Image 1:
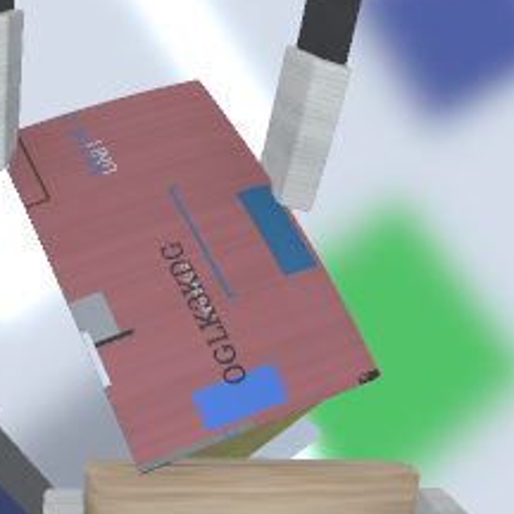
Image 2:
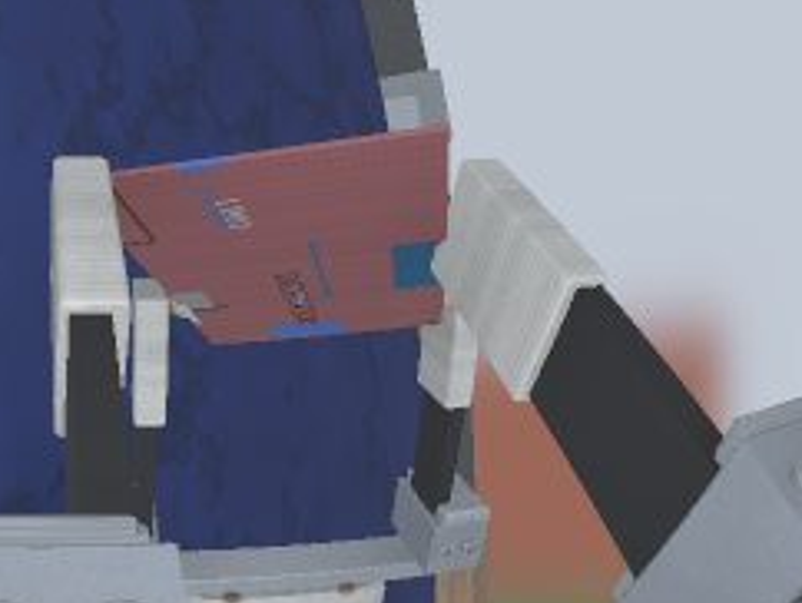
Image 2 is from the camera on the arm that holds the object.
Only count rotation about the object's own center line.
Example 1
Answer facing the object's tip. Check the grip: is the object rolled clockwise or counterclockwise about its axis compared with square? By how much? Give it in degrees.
6° counterclockwise

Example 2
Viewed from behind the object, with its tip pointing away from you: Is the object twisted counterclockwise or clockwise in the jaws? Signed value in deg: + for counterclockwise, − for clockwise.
-6
